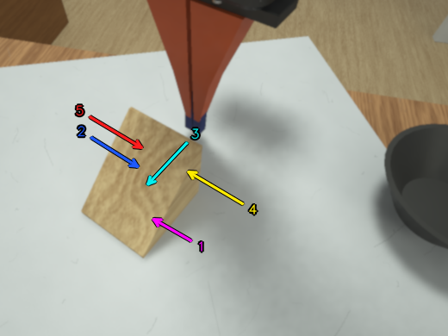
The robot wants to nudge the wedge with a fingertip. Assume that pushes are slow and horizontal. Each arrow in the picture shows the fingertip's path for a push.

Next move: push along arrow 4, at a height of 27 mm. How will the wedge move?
It slides, and turns counterclockwise by about 10° (seen from above).
